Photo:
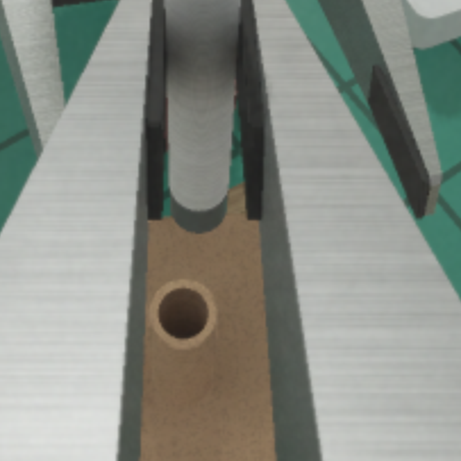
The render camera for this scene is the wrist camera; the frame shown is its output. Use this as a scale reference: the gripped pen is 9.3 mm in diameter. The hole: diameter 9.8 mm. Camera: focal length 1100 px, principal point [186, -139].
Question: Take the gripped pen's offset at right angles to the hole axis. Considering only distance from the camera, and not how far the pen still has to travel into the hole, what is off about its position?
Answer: It is too far from the camera
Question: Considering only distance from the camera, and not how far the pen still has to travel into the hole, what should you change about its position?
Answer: Move it closer to the camera
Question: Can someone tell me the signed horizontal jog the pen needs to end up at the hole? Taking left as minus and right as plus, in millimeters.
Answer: -2.3 mm
